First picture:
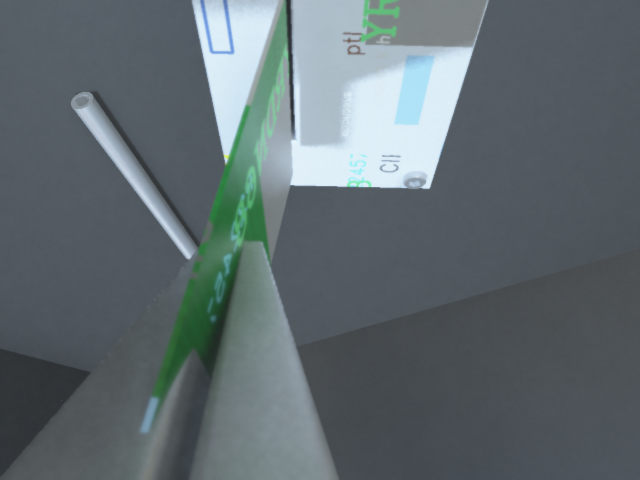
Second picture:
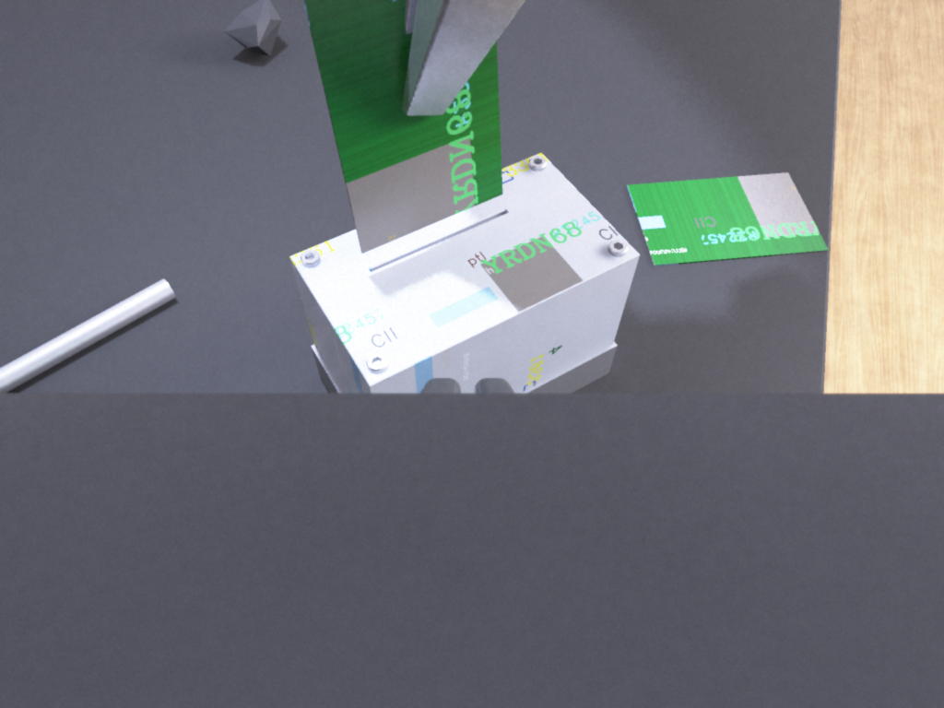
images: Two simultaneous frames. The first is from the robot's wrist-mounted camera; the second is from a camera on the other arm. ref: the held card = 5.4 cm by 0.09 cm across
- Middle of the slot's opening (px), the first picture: (289, 63)
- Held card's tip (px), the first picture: (288, 100)
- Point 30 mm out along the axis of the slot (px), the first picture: (283, 169)
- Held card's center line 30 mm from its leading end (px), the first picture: (257, 211)
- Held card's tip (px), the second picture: (434, 223)
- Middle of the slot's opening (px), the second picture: (440, 239)
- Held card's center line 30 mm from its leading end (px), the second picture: (424, 144)
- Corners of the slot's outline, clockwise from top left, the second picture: (370, 267), (503, 210), (505, 213), (372, 270)
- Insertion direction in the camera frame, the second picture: [-0.01, 0.56, 0.83]
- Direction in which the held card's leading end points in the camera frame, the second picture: [0.06, 0.66, 0.74]
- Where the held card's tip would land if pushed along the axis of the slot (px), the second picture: (435, 241)
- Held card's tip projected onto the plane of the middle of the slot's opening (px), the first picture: (289, 70)
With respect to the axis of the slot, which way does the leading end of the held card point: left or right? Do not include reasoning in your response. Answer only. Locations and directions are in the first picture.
Right
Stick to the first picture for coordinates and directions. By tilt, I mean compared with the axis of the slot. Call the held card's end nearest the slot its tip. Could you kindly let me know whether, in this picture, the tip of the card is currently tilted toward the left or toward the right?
The tip is tilted toward the right.
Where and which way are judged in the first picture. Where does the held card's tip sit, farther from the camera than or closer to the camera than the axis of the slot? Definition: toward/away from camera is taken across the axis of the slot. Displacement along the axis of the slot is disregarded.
Farther
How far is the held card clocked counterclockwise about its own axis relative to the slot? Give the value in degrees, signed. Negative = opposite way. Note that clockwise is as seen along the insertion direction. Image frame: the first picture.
0
